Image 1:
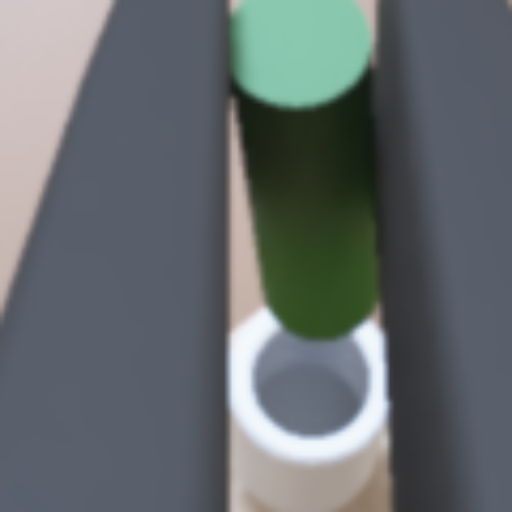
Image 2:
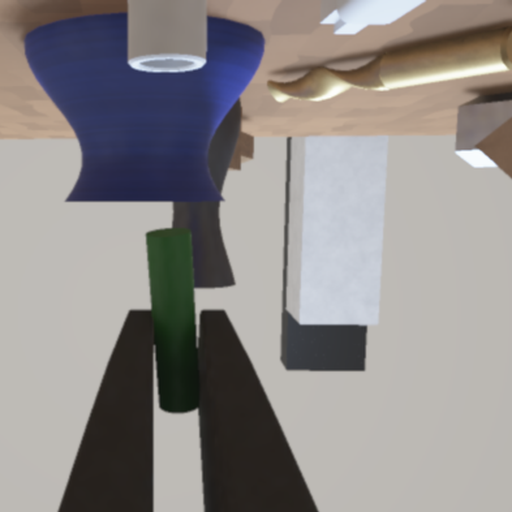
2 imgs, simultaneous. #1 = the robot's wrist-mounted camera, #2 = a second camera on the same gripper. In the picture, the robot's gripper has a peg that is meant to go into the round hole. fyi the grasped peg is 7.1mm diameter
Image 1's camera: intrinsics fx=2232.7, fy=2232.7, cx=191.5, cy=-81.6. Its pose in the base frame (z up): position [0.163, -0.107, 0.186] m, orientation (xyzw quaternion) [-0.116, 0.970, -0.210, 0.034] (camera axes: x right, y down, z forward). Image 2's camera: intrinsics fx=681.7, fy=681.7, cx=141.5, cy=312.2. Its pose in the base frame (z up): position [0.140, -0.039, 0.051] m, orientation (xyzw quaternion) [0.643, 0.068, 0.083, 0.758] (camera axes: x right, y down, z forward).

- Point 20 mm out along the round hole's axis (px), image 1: (321, 304)
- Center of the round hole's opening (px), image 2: (167, 65)
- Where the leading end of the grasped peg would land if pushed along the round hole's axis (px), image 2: (168, 64)

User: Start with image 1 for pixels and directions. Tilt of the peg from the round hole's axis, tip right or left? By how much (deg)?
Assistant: Right, 4°

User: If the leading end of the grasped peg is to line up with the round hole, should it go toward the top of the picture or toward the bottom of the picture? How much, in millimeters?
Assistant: 0 mm
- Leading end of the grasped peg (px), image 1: (321, 285)
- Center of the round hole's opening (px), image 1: (311, 378)
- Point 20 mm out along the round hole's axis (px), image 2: (166, 199)

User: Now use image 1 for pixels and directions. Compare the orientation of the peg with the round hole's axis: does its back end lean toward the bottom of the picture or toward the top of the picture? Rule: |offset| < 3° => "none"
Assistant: Up

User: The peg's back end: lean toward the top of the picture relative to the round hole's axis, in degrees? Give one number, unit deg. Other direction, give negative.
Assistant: +8
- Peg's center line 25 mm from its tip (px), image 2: (178, 379)

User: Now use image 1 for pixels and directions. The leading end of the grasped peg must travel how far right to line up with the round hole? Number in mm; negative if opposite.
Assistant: 0
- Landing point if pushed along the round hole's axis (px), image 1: (308, 381)
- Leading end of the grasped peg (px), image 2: (168, 232)
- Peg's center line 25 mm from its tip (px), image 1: (301, 85)
